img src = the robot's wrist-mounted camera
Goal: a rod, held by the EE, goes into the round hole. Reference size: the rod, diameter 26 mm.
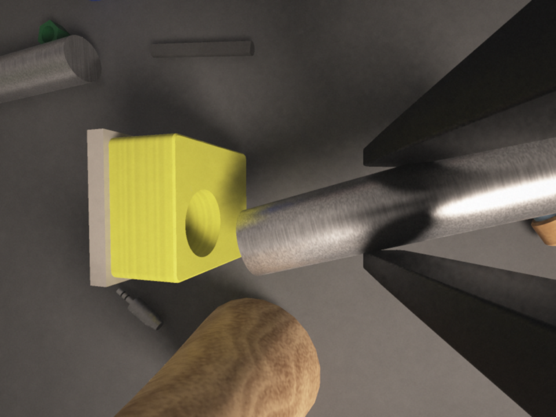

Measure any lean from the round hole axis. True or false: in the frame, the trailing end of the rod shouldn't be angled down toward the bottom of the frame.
False

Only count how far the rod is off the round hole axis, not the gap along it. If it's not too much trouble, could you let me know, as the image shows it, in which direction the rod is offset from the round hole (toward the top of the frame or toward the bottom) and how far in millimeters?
Toward the bottom of the frame, 6.8 mm

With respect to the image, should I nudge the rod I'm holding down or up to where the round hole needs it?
up

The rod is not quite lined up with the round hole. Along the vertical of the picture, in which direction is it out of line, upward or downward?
Downward

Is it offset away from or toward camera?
Away

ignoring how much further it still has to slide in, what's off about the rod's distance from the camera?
it's too far

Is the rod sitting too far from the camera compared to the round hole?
Yes

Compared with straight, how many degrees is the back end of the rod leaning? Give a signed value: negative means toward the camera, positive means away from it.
-2°

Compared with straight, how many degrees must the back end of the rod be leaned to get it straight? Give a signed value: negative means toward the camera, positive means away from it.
+2°
